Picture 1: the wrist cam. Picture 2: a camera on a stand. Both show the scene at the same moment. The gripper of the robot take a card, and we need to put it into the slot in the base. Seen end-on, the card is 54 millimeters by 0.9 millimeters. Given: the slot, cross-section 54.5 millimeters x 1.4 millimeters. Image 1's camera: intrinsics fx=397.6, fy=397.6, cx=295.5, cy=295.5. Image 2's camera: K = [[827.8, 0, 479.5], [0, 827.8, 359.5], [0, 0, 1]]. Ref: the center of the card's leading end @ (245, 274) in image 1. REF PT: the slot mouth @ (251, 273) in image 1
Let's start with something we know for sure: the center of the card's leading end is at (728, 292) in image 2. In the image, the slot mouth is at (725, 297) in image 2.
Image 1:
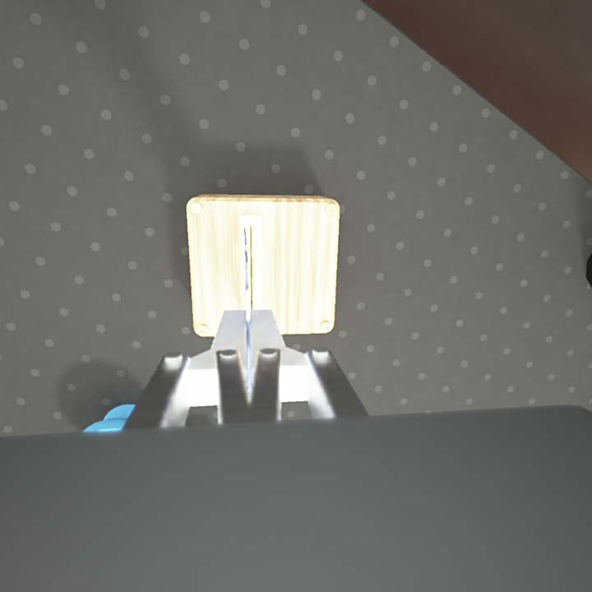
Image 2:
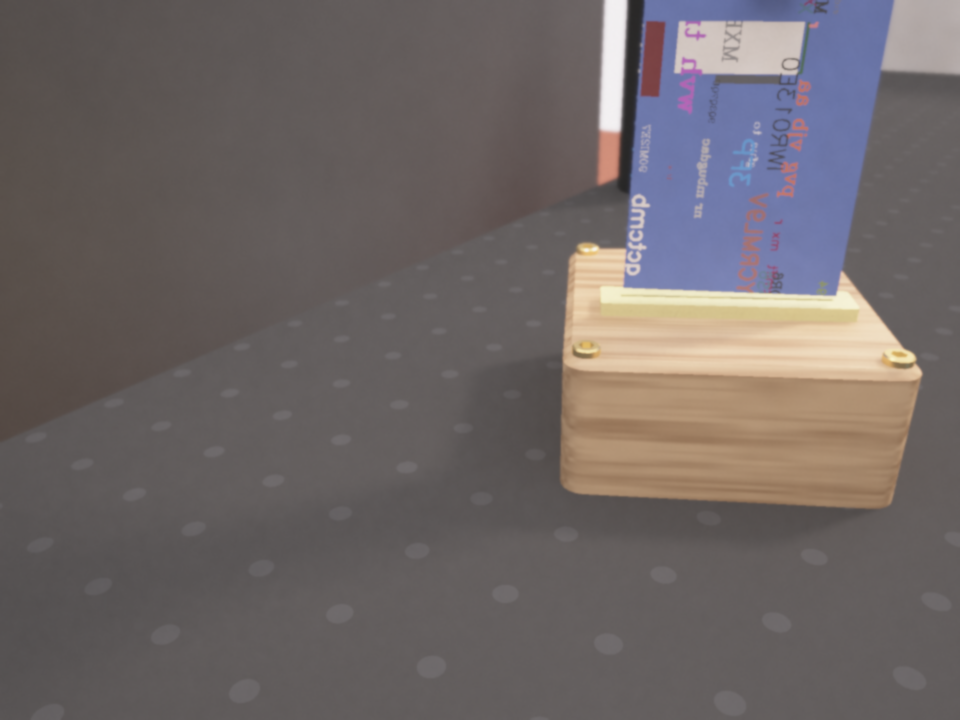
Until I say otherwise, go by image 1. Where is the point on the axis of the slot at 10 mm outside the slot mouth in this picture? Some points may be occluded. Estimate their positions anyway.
(251, 277)
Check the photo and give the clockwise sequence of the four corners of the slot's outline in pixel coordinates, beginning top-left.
(249, 227), (251, 227), (253, 316), (250, 316)
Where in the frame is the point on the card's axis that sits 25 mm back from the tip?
(246, 287)
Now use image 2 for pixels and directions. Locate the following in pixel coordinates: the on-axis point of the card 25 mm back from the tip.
(740, 197)
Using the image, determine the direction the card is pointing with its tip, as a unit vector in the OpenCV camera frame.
[0.00, 0.90, 0.43]
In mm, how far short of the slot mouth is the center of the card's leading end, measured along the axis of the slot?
2.7 mm
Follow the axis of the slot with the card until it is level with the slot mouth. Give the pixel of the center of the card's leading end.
(727, 301)
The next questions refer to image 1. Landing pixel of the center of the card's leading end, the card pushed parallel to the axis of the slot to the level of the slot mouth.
(245, 273)
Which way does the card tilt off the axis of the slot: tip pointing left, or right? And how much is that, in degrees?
1° left
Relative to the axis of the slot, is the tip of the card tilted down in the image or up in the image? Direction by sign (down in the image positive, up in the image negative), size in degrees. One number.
-1
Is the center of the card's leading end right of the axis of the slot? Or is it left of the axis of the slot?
Left
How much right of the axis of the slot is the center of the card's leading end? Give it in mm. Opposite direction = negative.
-3.2
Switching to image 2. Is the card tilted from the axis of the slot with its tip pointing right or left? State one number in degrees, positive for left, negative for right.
+1
